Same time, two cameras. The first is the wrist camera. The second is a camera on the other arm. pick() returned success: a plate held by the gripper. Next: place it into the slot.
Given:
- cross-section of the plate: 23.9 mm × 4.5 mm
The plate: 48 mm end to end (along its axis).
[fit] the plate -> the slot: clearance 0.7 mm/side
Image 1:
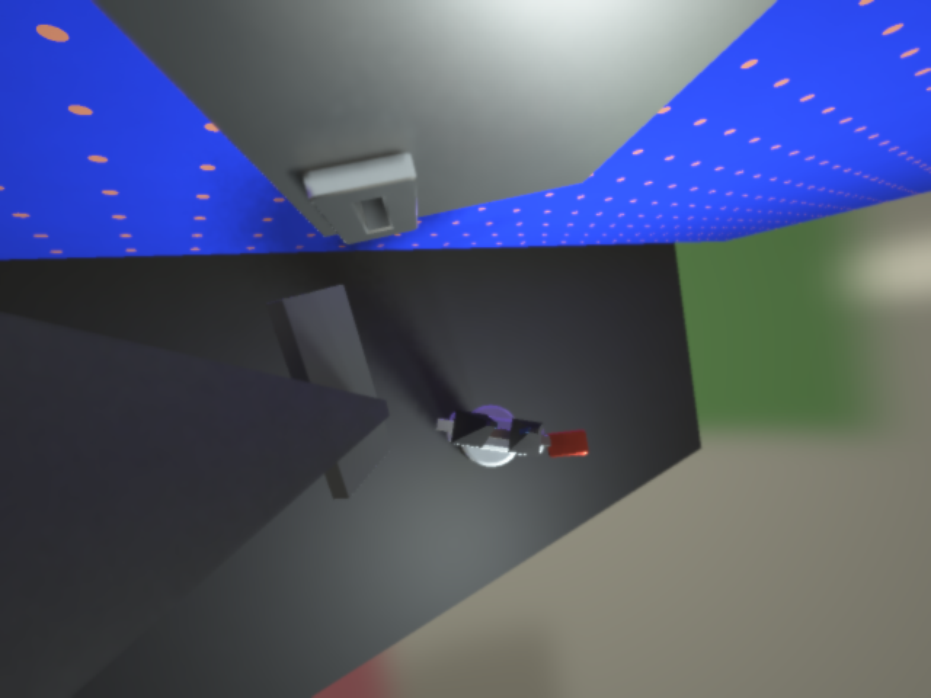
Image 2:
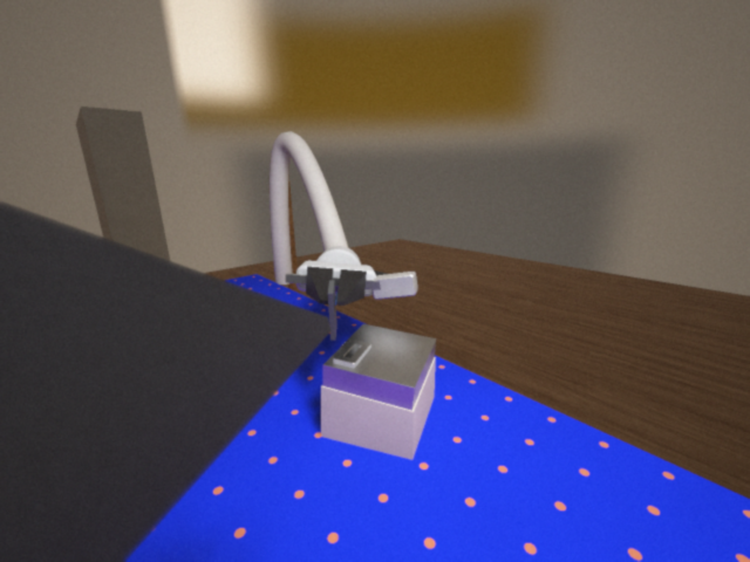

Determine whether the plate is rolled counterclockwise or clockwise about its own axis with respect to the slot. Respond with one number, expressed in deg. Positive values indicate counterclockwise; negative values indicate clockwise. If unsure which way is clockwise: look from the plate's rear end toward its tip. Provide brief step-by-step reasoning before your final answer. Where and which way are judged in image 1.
Across its tip, its midline runs from [300, 294] to [316, 291]
Matched to the slot, that would run from [298, 295] to [317, 290]
So it's rolled about 24° counterclockwise
Answer: +24
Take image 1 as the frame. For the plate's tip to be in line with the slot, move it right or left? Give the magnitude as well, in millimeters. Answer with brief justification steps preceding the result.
Tip at [308, 292], slot at [374, 217]
Gap along the axis ≈ 13.9 mm
Pushed straight in, it lands at [292, 234]
Its miss has a component of 84.0 px left
Scale that way ≈ 4.36 px/mm
Offset = 84.0 / 4.36 = 19.3 mm
Answer: Right, 19.3 mm
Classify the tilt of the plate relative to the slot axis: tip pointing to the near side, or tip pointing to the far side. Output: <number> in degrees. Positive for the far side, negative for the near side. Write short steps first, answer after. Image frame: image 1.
If it were straight, the plate would be seen about 81° from end-on
It's seen about 90° from end-on
Its rear end leans 90 - 81 = 9° to the far side, so its tip points to the near side
Answer: -9
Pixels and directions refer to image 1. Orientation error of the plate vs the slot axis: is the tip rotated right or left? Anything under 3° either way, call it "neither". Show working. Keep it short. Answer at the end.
Tip at [308, 292]
30 mm back along its center line: [345, 408]
If it were straight, that would be at [340, 414]
The difference has a component of 4.1 px right
At about 4.24 px/mm, that's 4.1 / 4.24 = 1.0 mm
Its rear end leans asin(1.0 / 30) = 2° that way, so its tip points left
Answer: neither
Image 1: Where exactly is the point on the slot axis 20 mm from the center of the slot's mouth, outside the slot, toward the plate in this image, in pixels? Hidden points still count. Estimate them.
[395, 299]
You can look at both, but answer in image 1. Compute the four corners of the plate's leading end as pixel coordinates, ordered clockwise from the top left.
[265, 303], [328, 287], [343, 284], [282, 299]
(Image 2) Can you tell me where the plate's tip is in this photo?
[333, 332]
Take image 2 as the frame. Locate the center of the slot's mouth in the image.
[352, 350]
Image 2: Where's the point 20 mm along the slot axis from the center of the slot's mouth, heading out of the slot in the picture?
[353, 330]
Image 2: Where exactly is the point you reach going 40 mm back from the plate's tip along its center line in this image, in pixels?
[331, 294]
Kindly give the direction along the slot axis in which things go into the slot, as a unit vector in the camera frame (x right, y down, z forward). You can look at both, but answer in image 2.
[-0.05, 0.95, 0.31]
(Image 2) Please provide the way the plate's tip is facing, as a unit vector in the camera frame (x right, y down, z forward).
[-0.01, 0.89, 0.46]
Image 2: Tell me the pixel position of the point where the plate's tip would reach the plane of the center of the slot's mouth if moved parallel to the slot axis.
[333, 345]
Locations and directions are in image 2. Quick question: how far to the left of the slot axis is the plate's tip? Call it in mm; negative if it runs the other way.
+17.7
